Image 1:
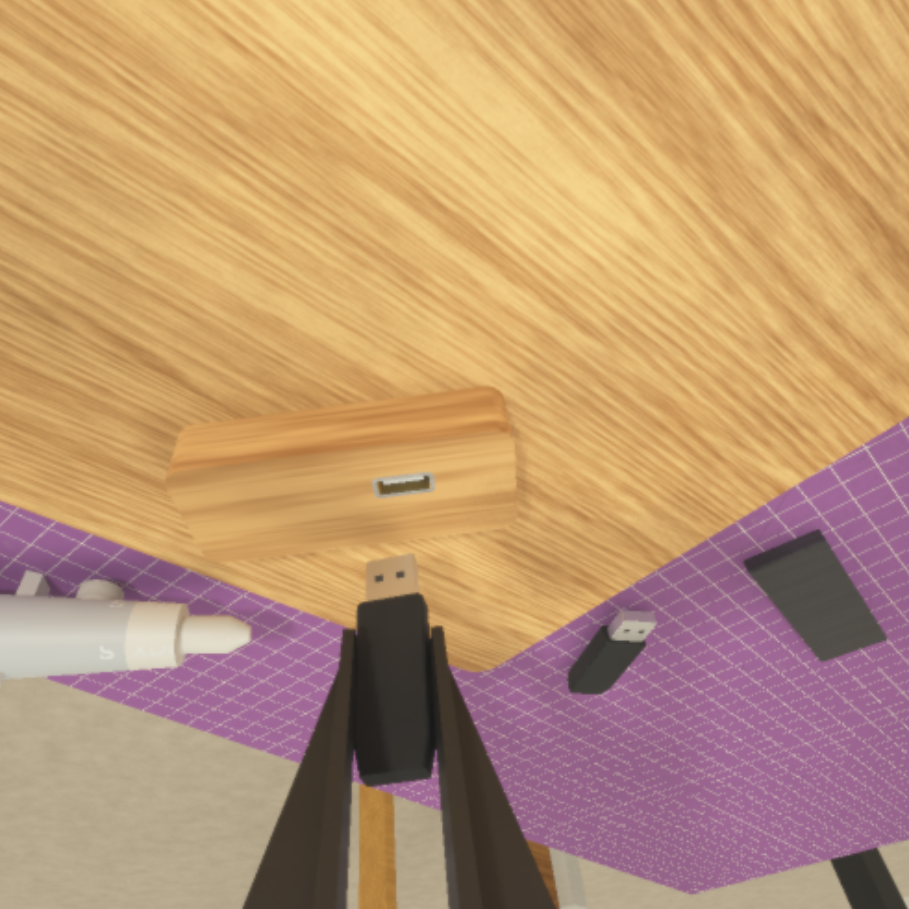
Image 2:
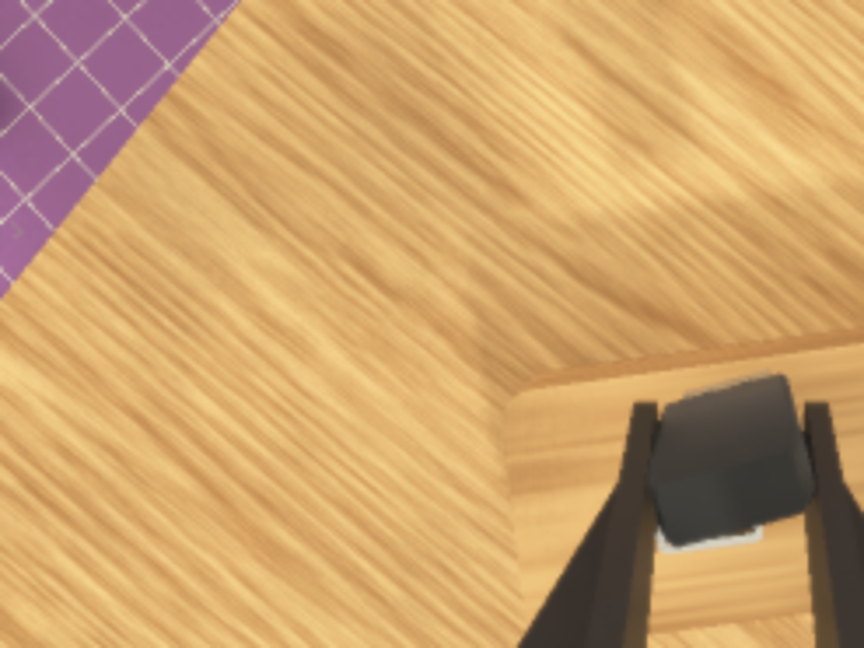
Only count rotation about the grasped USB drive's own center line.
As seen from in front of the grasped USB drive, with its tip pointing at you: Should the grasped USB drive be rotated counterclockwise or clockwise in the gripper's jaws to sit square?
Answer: counterclockwise
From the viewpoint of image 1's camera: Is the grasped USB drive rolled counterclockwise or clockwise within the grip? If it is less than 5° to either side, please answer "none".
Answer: counterclockwise
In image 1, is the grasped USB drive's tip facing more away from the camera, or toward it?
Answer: away
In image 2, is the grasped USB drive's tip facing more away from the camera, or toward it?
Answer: away
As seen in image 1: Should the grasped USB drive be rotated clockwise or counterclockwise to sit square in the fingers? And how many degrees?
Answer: 15° clockwise
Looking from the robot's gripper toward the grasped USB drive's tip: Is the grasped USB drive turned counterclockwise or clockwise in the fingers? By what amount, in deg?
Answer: 15° counterclockwise
